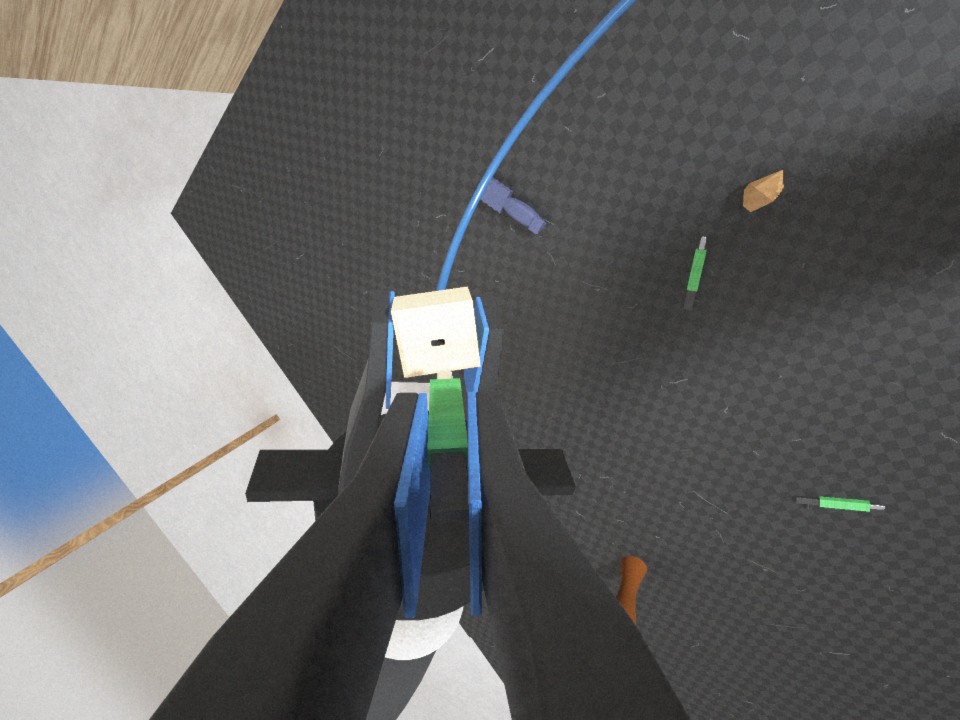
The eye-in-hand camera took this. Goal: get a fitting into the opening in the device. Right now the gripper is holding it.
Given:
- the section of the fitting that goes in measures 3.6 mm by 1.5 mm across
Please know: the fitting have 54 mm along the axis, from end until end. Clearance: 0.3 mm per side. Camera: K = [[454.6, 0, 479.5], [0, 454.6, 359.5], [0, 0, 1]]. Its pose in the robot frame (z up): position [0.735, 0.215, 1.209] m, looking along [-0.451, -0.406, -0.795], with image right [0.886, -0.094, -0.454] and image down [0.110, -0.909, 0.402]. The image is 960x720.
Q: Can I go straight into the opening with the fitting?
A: Not yet. Tilt the fitting's rear end 2° further from the camera, pivoting on its tip. Roll it 6° anticlockwise, as seen from its rear end. Move the fitting 1.1 mm to the left and 2.1 mm nearer to the camera. Then push it straight in.

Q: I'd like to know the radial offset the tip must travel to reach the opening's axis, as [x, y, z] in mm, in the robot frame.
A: [-0.8, 2.2, 0.6]

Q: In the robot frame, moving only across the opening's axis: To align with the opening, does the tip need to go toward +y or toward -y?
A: +y

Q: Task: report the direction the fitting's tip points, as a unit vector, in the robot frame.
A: [-0.54, -0.04, -0.84]
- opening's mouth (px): [437, 342]
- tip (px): [444, 371]
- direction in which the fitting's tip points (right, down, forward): [-0.09, -0.36, 0.93]
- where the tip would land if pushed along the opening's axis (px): [442, 349]
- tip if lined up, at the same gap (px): [439, 364]
